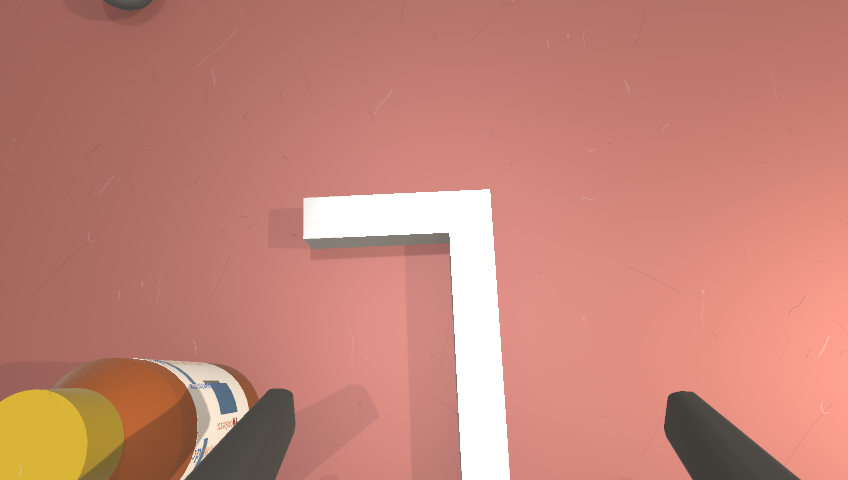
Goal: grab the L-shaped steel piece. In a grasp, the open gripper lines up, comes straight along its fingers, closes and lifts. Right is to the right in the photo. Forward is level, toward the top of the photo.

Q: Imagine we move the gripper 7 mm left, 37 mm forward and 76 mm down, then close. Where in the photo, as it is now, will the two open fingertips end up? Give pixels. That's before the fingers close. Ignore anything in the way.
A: [328, 305] and [566, 305]

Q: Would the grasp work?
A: Yes
